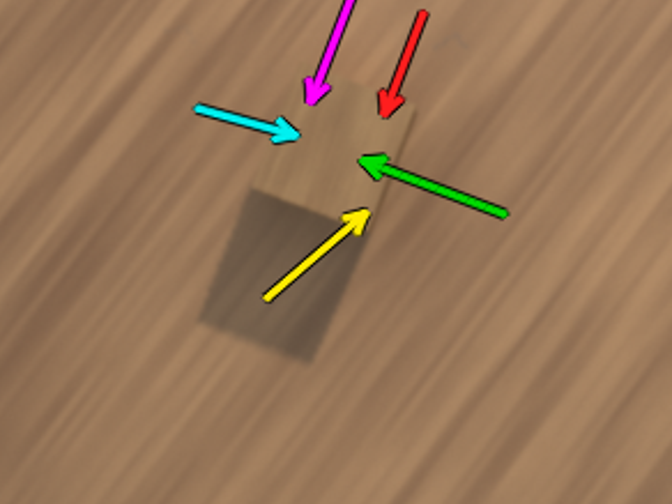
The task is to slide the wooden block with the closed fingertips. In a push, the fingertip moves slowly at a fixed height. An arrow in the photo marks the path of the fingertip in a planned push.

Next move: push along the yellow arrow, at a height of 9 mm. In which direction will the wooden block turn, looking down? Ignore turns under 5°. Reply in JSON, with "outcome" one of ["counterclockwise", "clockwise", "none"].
{"outcome": "counterclockwise"}
